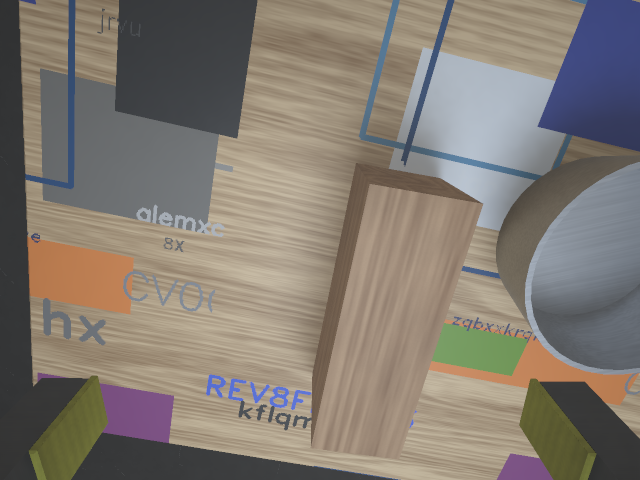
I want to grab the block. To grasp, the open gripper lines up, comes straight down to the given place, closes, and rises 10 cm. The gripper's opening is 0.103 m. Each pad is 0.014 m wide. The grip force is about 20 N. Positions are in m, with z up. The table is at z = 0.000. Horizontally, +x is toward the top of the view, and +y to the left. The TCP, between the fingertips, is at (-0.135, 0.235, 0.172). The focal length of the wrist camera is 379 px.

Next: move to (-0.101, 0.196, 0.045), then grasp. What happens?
It slips out as the fingers close.

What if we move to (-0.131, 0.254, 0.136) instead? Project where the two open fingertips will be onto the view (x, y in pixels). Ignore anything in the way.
(104, 309) and (415, 312)

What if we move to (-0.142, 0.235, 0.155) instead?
(139, 375) and (490, 377)
